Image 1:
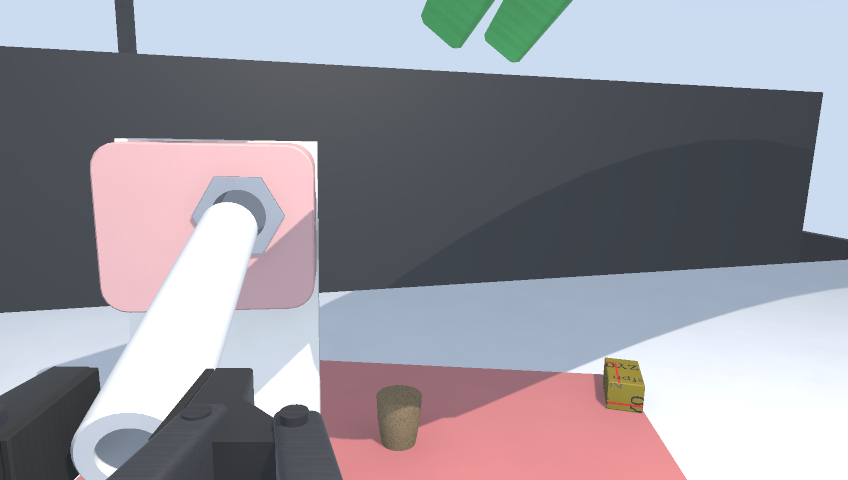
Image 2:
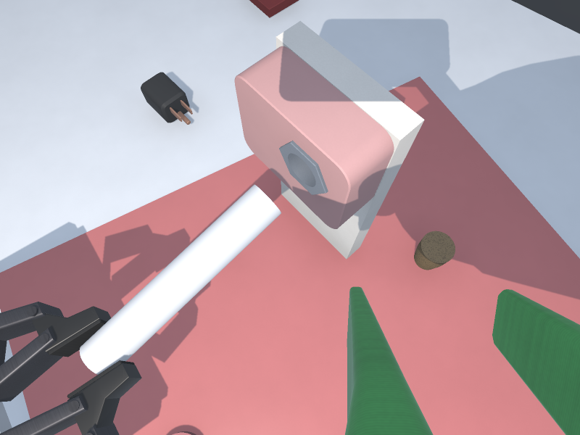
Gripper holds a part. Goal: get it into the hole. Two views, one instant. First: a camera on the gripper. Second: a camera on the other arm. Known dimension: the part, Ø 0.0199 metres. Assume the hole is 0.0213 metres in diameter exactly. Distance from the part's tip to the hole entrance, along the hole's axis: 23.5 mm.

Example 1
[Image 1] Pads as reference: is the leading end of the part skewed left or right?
Left
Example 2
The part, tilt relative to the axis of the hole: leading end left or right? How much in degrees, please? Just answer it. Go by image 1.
Left, 1 degree
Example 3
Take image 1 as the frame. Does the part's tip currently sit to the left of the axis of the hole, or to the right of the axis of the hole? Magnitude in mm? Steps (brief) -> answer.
Leading end at (228, 228), hole at (238, 216)
Gap along the axis ≈ 23.5 mm
Pushed straight in, it lands at (239, 218)
Its miss has a component of 0.8 px right
Scale that way ≈ 2.61 px/mm
Offset = 0.8 / 2.61 = 0.3 mm
=> Right, 0.3 mm
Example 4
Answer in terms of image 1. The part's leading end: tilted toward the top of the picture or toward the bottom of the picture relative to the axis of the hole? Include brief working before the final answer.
Leading end at (228, 228)
50 mm back along its center line: (201, 292)
If it were straight, that would be at (196, 260)
The difference has a component of 33.4 px toward the bottom of the picture
At about 3.53 px/mm, that's 33.4 / 3.53 = 9.5 mm
Its back end leans asin(9.5 / 50) = 11° that way, so its leading end points toward the top of the picture
=> Up
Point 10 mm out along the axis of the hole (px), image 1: (234, 220)
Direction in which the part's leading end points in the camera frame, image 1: [-0.16, -0.37, 0.91]
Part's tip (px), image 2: (267, 199)
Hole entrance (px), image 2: (301, 170)
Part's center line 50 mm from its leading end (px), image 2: (194, 268)
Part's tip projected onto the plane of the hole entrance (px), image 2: (302, 171)
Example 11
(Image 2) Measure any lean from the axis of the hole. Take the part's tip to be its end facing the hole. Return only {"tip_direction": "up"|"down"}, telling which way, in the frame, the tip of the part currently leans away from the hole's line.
{"tip_direction": "up"}
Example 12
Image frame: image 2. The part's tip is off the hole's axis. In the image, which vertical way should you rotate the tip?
Down
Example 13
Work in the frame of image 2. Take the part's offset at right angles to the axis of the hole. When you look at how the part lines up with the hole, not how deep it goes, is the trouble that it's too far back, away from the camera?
Yes
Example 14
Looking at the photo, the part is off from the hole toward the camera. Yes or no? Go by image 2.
No
